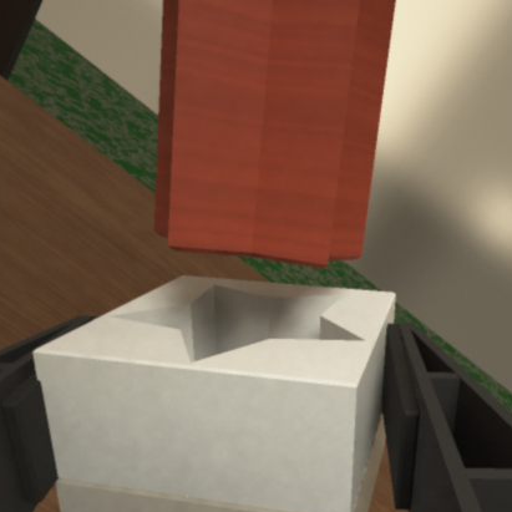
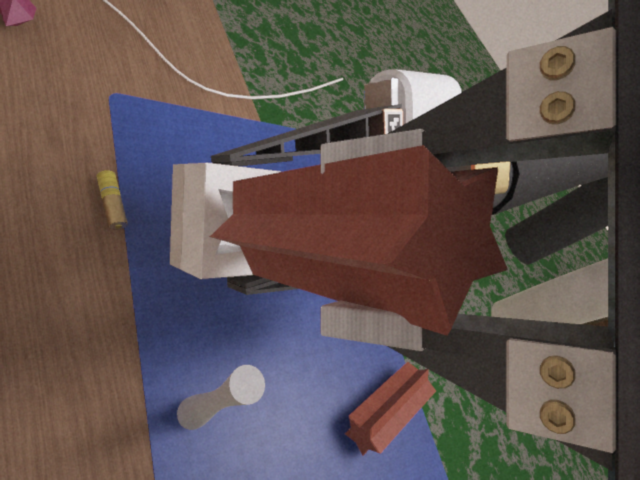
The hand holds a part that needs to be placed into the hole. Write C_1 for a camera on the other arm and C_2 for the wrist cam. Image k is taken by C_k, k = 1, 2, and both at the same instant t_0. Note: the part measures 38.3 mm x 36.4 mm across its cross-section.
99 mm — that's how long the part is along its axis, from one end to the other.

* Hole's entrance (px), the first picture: (246, 315)
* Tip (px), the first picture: (256, 251)
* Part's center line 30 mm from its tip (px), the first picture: (272, 63)
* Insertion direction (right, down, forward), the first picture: [-0.03, 0.92, 0.38]
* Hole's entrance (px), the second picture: (256, 222)
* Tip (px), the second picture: (255, 225)
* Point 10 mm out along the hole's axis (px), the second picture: (268, 224)
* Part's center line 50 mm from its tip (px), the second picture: (323, 229)
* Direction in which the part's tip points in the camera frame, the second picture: [-0.55, -0.06, 0.84]
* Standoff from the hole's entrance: 10.0 mm
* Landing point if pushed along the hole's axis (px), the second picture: (243, 222)
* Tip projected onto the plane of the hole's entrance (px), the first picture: (257, 306)

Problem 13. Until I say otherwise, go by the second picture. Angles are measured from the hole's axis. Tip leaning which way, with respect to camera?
Away from the camera.

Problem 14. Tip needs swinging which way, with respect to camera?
Toward the camera.

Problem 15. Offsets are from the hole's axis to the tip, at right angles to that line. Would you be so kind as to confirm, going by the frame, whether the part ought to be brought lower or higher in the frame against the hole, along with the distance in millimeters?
Higher, 1.0 mm

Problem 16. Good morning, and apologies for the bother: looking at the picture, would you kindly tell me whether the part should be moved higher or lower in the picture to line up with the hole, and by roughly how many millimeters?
Higher, by 1.0 mm

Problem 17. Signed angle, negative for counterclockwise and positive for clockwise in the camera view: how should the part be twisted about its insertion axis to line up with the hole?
-22°

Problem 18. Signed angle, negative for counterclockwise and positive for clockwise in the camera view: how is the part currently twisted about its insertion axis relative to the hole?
22°

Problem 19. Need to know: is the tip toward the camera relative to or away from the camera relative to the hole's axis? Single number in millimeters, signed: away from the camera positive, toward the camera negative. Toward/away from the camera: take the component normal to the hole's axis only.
-6.0
